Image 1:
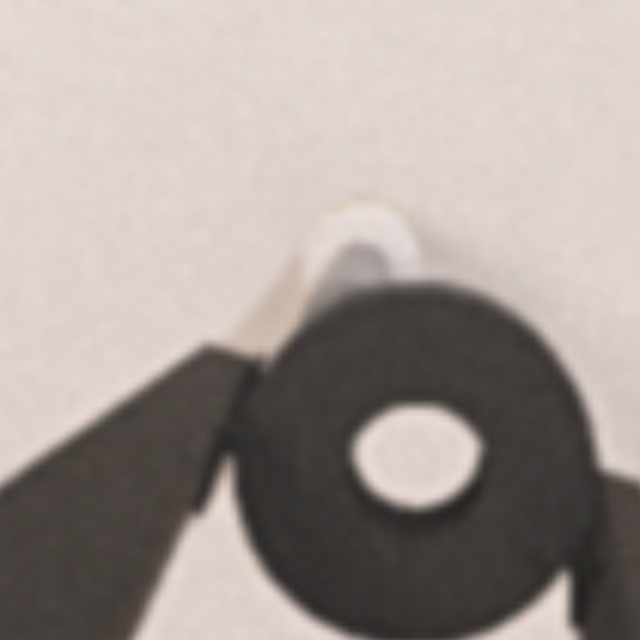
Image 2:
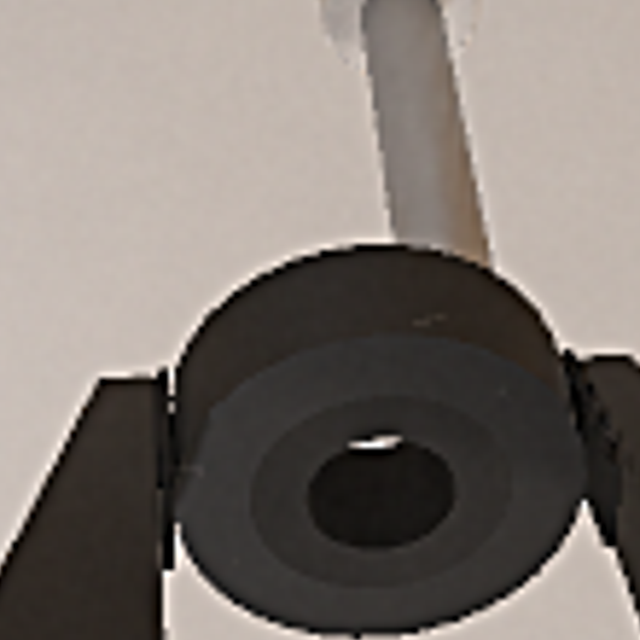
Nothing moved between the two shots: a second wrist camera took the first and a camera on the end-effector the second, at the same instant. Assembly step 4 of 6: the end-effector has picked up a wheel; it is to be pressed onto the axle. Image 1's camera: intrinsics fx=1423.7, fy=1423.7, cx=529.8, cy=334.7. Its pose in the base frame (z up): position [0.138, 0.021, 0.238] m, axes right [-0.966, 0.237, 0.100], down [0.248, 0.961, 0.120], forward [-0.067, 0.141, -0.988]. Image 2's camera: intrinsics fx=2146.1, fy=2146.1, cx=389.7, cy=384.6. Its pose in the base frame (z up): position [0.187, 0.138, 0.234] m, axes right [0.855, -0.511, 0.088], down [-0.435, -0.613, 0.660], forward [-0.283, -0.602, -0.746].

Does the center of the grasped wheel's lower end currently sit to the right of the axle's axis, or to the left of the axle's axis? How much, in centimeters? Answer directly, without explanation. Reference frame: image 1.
Right, 0.57 cm

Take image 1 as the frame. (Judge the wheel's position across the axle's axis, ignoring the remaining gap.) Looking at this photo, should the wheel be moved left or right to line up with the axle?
It should be moved left.

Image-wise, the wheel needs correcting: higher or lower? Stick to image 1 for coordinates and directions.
Higher

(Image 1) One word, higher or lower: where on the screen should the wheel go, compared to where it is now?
higher
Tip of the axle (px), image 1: [347, 327]
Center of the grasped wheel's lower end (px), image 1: [416, 445]
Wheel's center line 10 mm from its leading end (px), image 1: [417, 471]
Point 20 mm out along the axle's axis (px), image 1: [339, 360]
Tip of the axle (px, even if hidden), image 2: [476, 452]
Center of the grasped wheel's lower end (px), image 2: [367, 395]
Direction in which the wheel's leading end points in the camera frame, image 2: [-0.10, -0.65, 0.76]
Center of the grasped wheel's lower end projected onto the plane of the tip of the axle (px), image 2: [365, 381]
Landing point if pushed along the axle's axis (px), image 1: [416, 441]
